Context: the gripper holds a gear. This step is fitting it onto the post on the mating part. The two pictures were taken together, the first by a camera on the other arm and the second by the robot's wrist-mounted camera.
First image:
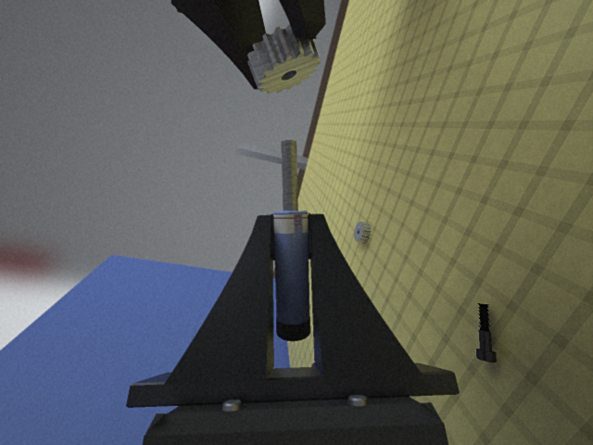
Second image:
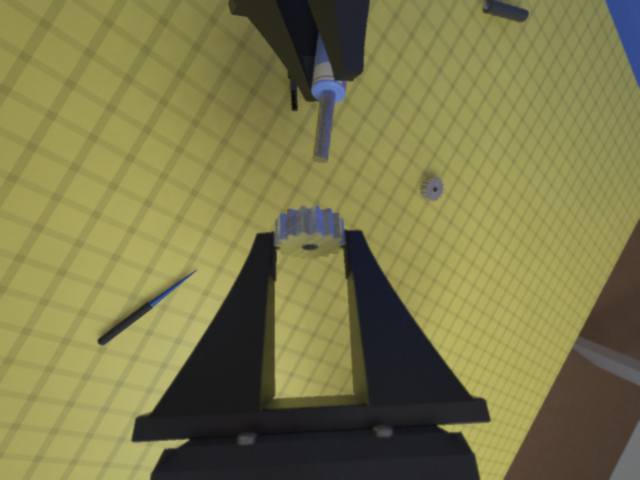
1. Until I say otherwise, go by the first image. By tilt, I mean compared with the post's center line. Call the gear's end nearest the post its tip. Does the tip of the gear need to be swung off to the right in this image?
No.
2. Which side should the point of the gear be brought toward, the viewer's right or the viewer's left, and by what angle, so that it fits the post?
The viewer's left, 20°
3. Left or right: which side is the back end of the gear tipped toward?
Left
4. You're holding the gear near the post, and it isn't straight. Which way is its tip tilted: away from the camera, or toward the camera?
away
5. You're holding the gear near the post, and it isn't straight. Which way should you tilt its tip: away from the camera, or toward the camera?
toward
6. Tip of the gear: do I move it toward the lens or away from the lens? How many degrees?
Toward the lens, 4°
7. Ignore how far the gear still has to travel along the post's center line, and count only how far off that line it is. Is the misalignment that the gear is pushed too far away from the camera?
No
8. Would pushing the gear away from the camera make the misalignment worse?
No
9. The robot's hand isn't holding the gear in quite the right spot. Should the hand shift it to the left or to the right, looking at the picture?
It should shift it to the left.
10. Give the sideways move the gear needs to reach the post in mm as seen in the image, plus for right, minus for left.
-0.7 mm
